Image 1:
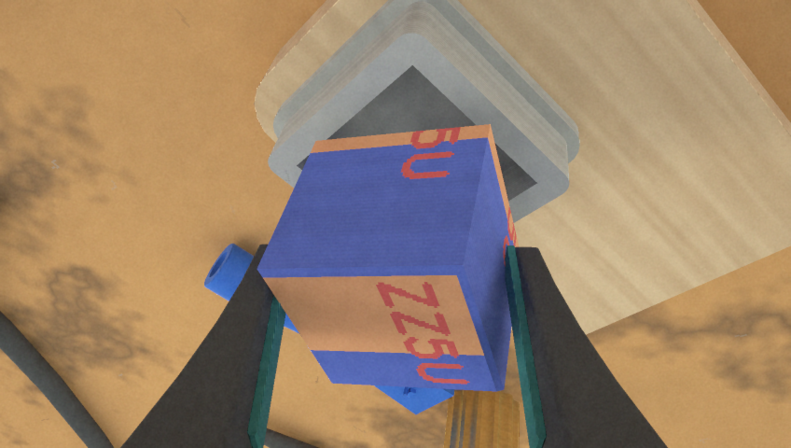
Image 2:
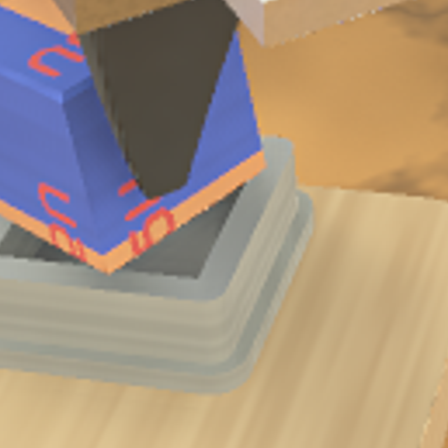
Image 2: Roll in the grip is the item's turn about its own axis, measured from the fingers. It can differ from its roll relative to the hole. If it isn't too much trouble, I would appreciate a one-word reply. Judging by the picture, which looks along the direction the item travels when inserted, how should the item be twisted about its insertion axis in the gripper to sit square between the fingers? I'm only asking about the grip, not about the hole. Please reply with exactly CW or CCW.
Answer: CW
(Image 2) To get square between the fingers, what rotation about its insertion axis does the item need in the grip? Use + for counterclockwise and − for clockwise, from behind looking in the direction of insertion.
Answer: -17.0°
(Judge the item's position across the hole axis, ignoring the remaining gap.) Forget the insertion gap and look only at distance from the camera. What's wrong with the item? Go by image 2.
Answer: Too close to the camera.
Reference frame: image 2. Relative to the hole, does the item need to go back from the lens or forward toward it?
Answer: Back from the lens, 2 mm.
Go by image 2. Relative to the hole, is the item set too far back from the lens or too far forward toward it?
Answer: Too far forward toward the lens, 2 mm.
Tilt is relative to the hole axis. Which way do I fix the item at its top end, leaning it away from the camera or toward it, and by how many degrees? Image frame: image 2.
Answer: Toward the camera, 2.0°
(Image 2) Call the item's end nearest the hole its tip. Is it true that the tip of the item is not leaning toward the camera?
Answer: No
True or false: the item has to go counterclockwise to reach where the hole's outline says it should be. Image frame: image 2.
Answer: True.
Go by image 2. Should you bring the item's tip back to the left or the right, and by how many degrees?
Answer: The left, 5.7°
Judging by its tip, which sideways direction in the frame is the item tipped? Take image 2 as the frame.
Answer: Right
